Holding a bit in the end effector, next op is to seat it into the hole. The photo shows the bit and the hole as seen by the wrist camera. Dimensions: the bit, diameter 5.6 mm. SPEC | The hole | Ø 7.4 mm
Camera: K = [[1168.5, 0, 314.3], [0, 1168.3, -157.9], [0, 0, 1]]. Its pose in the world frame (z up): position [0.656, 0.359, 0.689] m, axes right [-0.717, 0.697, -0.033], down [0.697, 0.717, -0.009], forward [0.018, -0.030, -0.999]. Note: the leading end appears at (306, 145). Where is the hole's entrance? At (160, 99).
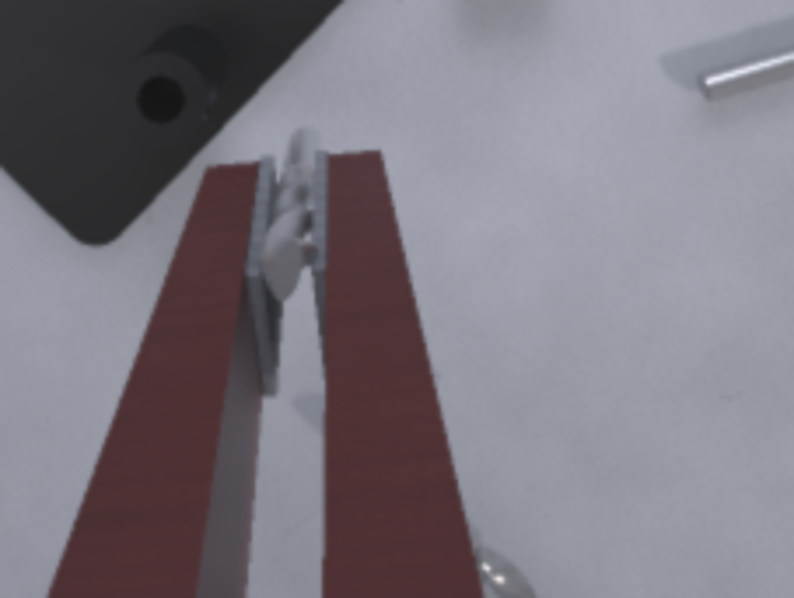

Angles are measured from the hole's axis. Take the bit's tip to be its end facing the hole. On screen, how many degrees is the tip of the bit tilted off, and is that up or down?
5°, down
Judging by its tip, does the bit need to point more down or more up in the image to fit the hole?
up
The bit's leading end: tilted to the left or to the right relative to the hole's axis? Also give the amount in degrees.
Left, 1°
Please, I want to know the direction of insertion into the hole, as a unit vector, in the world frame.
[0.00, 0.00, -1.00]
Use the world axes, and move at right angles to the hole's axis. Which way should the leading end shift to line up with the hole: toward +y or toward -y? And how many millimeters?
-y, 20.3 mm
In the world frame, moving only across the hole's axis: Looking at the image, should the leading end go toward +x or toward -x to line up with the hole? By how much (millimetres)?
+x, 11.7 mm
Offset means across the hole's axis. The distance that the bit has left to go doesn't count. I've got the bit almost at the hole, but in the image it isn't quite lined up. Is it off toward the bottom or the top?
bottom
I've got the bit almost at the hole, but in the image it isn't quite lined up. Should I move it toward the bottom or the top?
top
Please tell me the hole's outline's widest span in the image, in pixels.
48 px
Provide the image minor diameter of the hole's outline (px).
47 px
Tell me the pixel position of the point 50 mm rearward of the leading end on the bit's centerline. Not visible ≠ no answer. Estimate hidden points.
(295, 217)
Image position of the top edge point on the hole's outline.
(160, 75)
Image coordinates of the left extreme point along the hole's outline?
(137, 99)
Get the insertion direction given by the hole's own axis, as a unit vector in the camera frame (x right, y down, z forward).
[0.03, 0.01, 1.00]
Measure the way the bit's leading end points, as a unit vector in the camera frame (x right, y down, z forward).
[0.02, 0.10, 1.00]
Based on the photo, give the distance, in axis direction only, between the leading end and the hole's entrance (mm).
1.8 mm
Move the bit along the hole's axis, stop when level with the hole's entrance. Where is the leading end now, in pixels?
(306, 142)
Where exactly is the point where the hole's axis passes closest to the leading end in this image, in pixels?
(159, 102)
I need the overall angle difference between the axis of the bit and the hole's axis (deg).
5°
